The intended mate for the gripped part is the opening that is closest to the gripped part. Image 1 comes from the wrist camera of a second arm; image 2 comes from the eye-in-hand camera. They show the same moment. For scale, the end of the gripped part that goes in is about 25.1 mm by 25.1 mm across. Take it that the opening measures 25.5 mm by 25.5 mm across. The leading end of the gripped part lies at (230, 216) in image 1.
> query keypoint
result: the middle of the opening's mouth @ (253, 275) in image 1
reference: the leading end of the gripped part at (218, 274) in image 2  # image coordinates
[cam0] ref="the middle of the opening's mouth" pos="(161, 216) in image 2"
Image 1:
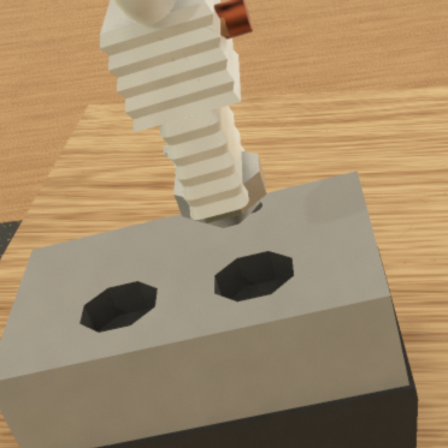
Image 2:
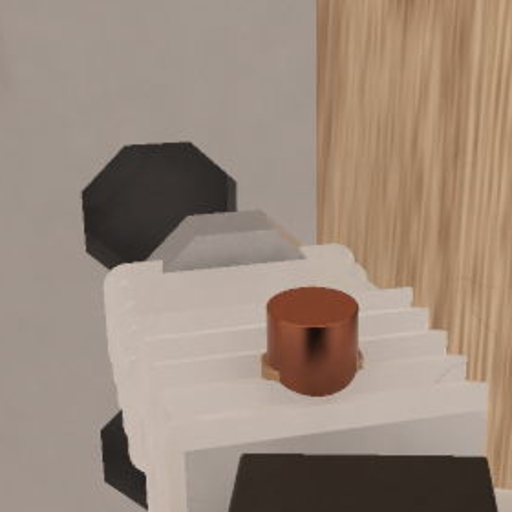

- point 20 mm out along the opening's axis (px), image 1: (237, 221)
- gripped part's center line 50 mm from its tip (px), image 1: (177, 60)
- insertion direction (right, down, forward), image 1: [0.28, 0.81, 0.52]
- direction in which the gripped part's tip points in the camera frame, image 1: [0.30, 0.78, 0.55]
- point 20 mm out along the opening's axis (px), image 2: (174, 260)
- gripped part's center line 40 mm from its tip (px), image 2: (278, 407)
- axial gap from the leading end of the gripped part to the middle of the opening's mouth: 25.6 mm
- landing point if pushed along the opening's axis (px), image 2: (197, 216)
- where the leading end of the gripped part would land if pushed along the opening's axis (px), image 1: (252, 286)

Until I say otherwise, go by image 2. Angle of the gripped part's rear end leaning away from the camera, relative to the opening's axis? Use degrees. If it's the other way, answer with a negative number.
2

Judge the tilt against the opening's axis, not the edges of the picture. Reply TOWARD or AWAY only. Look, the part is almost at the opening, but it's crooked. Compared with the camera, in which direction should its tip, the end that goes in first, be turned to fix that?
AWAY

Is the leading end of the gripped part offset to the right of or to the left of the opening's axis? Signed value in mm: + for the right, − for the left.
5.7

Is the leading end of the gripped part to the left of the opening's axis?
no

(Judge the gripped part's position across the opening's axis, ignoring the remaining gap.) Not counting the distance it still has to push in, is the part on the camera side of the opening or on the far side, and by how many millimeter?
On the far side, 2.0 mm.

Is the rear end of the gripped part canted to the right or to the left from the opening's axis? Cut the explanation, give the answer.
right

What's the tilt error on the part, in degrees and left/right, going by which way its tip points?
2° left
